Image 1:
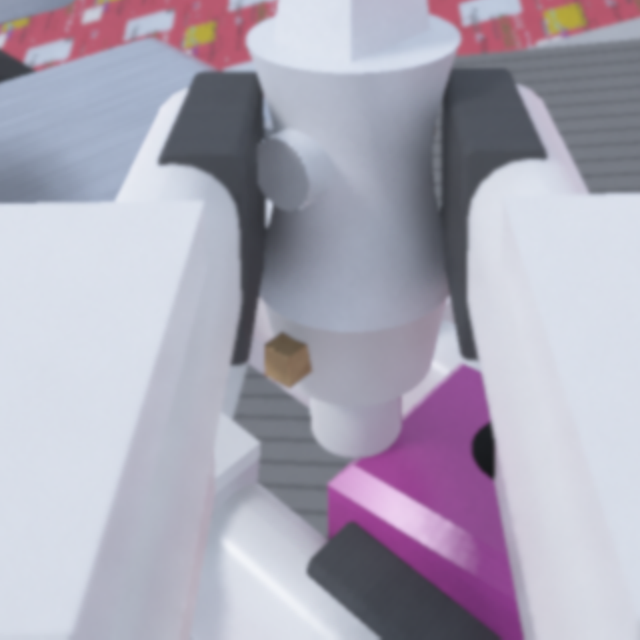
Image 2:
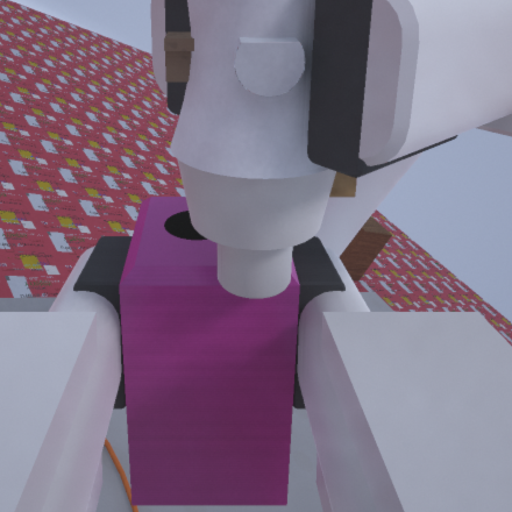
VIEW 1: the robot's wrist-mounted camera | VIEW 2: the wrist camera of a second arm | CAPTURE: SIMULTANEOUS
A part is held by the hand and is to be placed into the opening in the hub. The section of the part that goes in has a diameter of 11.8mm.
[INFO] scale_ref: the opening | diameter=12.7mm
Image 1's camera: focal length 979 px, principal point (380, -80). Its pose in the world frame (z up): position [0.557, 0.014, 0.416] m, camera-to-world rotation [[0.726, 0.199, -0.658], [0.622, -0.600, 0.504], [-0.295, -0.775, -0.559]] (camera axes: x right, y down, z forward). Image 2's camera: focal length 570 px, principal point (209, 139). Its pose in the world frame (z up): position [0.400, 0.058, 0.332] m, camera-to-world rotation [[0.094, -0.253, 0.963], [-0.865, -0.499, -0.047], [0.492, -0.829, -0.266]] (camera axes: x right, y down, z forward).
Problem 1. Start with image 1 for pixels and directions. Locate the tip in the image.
(356, 426)
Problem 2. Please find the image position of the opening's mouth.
(520, 451)
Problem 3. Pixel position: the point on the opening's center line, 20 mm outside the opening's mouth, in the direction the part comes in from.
(525, 308)
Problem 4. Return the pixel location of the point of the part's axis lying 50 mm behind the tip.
(354, 63)
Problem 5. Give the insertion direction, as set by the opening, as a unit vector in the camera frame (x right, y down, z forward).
[0.00, 0.98, 0.20]
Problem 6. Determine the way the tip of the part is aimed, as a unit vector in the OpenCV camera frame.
[0.00, 0.98, 0.20]
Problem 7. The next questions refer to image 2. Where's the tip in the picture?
(253, 278)
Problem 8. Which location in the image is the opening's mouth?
(197, 224)
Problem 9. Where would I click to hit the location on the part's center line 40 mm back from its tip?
(260, 25)
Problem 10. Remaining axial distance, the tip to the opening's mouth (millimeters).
0.1 mm
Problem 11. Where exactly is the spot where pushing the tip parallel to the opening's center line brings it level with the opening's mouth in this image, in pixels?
(253, 279)
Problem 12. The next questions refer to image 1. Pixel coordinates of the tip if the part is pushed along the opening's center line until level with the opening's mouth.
(356, 427)
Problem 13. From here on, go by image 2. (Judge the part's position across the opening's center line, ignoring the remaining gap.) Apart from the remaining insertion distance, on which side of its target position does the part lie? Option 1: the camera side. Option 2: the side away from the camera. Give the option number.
1
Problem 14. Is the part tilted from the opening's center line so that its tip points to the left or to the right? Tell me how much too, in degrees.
0°
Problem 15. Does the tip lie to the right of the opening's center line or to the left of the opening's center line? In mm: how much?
right, 9.9 mm
